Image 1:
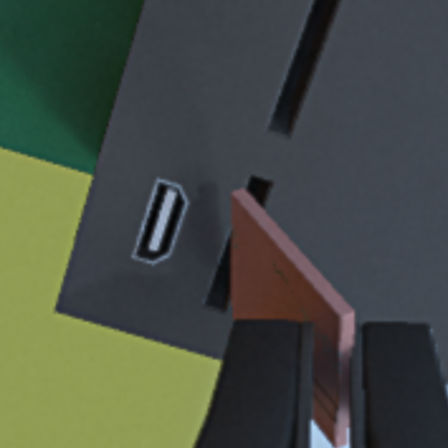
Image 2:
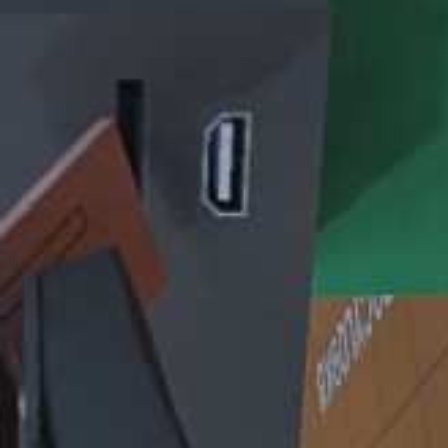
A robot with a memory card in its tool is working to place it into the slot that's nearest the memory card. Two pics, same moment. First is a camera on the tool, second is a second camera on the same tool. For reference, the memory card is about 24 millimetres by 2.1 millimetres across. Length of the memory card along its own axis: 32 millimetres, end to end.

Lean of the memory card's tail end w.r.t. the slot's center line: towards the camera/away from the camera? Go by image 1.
away
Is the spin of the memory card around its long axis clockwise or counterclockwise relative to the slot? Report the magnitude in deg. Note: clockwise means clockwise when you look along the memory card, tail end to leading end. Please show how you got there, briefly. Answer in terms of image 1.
Across its leading end, its midline runs from (231, 256) to (243, 252)
Matched to the slot, that would run from (231, 254) to (243, 254)
So it's rolled about 18° counterclockwise
Final answer: 18° counterclockwise
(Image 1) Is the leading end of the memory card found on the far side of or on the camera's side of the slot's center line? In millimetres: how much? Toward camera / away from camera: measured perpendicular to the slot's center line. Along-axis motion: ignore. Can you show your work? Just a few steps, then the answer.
Image 1: leading end at (237, 254), slot at (236, 246)
Image 2: leading end at (135, 201), slot at (131, 167)
Let g be the gap along the axis, d the offset away from image 1's camera, and s the offset to the right in image 1
s ≈ 0.3 mm
In image 1 it looks 1.2 mm out along the axis: 0.53 g + 0.85 d = 1.2
In image 2 it looks 4.3 mm out along the axis: 0.51 g - 0.86 d + 0.05 s = 4.3
Solving: g = 5.3 mm, d = -1.9 mm
Final answer: 1.9 mm to the camera's side
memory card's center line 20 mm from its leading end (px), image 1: (301, 331)
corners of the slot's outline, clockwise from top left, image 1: (250, 176), (271, 182), (223, 311), (204, 306)
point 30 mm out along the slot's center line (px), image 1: (221, 362)
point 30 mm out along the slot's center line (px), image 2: (150, 303)
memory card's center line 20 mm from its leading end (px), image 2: (57, 290)
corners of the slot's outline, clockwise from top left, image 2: (119, 81), (145, 80), (143, 249), (118, 249)
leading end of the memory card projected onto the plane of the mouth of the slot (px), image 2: (132, 180)
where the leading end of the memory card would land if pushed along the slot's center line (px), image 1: (239, 236)
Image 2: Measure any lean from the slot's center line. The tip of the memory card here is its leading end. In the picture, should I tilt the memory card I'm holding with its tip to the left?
Yes
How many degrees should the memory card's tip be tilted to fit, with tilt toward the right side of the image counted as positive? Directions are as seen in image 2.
-31°
